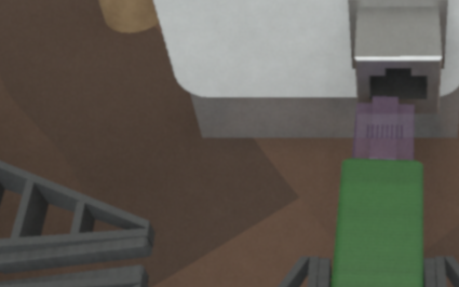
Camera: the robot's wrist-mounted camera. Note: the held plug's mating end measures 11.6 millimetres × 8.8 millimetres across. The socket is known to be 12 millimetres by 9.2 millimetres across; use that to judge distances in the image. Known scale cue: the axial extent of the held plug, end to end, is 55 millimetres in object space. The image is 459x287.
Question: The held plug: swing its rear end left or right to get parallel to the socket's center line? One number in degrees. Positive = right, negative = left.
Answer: 1

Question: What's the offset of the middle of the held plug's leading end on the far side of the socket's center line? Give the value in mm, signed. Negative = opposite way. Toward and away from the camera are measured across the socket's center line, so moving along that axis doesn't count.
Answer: 2.7

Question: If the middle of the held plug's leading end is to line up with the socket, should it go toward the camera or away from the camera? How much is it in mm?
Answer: Toward, 2.7 mm

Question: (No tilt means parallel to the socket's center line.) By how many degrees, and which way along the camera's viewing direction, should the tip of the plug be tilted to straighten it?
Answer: 4° away from the camera

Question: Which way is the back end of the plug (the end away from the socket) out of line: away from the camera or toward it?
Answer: Away from the camera

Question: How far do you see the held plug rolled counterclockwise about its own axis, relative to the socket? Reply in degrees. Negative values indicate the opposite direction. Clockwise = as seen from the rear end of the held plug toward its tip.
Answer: -1

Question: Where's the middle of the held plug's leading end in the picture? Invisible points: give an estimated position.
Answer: (385, 113)

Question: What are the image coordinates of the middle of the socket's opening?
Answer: (398, 87)

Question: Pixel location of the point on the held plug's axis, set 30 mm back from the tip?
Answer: (379, 248)

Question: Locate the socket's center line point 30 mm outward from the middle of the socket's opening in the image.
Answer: (398, 210)

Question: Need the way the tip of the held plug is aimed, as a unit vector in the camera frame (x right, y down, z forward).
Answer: [0.04, -0.72, 0.69]

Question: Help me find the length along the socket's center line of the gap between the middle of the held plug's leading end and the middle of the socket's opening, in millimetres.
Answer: 4.6 mm

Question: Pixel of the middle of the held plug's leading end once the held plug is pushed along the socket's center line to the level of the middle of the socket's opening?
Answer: (385, 96)
